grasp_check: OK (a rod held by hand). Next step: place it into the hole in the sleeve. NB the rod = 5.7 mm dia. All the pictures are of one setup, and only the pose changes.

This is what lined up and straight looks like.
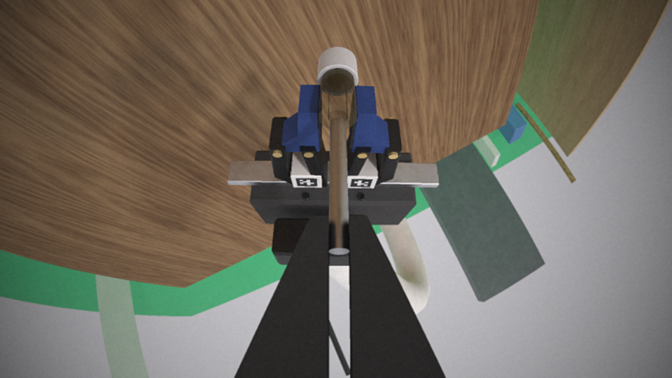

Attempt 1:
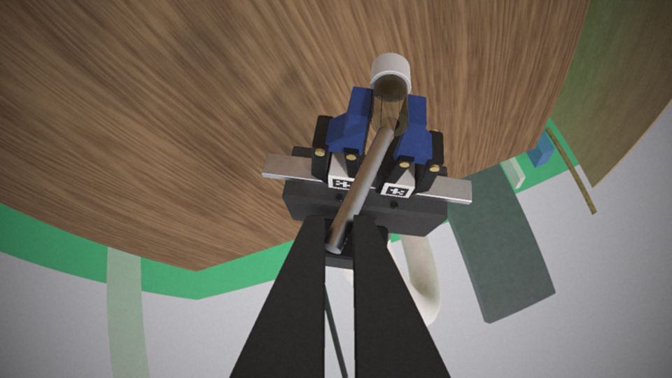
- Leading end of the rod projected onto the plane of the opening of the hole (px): (386, 125)
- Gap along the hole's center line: 3.3 mm

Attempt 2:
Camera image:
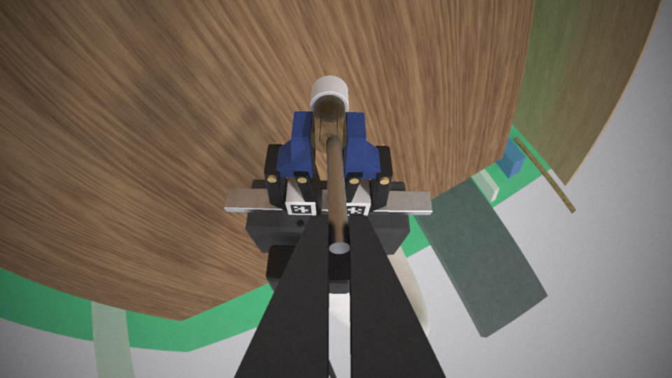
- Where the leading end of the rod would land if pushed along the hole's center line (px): (333, 140)
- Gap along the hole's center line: 0.8 mm
